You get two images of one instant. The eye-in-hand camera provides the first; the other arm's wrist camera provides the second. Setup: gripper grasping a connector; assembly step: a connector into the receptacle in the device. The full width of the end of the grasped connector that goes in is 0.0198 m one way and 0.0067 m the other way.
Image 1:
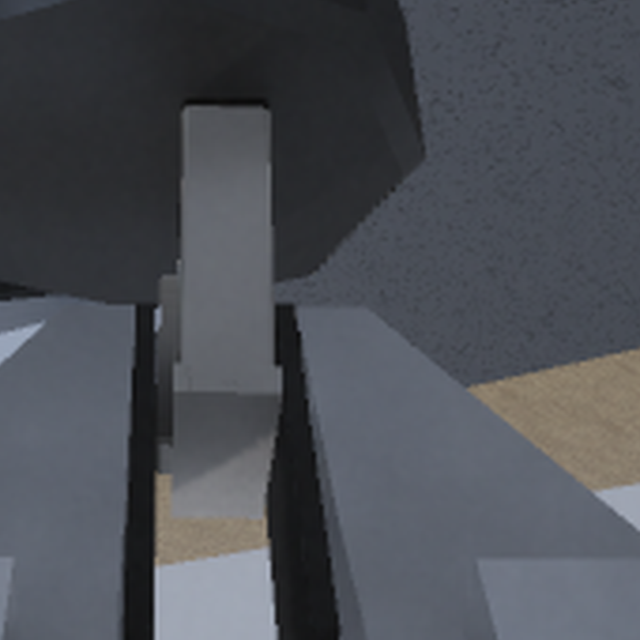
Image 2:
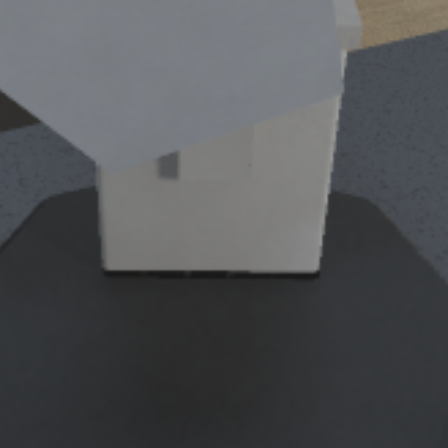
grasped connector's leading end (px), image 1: (221, 179)
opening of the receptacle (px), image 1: (221, 173)
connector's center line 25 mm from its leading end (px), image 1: (221, 456)
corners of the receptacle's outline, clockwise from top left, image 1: (182, 97), (270, 97), (255, 240), (178, 239)
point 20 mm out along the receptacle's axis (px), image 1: (226, 387)
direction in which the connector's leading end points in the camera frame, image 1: [0.01, -0.79, 0.61]
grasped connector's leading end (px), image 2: (209, 248)
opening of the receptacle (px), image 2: (210, 253)
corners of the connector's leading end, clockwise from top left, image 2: (106, 224), (311, 226), (319, 274), (101, 272)
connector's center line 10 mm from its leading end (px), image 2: (212, 162)
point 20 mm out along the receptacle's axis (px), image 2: (216, 67)
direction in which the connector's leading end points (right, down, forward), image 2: [0.00, 0.80, 0.60]
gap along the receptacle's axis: 0.6 mm
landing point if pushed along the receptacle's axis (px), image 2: (209, 253)
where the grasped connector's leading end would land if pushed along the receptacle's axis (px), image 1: (221, 173)
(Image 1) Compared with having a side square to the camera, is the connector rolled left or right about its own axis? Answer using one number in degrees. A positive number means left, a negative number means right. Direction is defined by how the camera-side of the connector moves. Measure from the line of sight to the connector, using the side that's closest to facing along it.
-2
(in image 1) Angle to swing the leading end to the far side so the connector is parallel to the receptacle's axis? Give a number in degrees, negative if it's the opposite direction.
0
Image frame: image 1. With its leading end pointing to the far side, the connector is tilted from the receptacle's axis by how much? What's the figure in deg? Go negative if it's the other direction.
0
